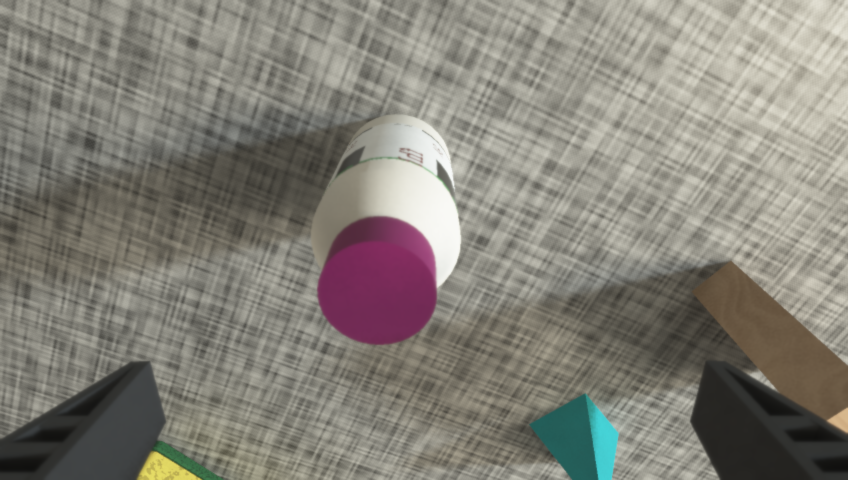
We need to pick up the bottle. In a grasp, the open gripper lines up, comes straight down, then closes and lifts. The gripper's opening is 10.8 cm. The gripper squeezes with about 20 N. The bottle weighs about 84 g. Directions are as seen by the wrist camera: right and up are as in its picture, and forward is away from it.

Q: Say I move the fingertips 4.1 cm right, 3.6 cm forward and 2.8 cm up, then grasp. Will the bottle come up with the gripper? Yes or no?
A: No

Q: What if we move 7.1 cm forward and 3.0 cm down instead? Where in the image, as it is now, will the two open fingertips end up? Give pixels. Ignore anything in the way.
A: (263, 423) and (589, 423)

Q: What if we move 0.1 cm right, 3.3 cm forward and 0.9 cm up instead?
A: (222, 322) and (636, 322)

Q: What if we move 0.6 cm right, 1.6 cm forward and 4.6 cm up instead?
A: (219, 173) and (689, 172)

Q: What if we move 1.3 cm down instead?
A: (158, 454) and (697, 454)

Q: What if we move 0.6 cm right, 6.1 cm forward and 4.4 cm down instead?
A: (272, 477) and (617, 477)

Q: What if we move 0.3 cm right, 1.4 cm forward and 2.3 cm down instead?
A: (203, 475) and (679, 475)

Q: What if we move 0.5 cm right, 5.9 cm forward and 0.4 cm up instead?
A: (267, 327) and (618, 327)
